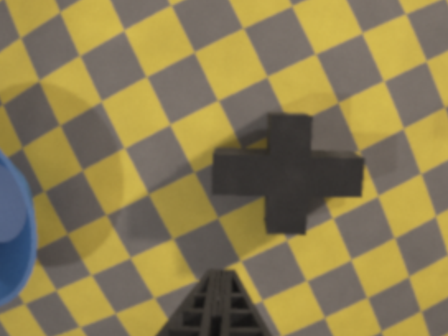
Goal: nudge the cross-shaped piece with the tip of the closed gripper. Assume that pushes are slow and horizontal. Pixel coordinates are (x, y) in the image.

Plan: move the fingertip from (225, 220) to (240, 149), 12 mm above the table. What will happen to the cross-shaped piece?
It slides, and turns clockwise by about 35° (seen from above).
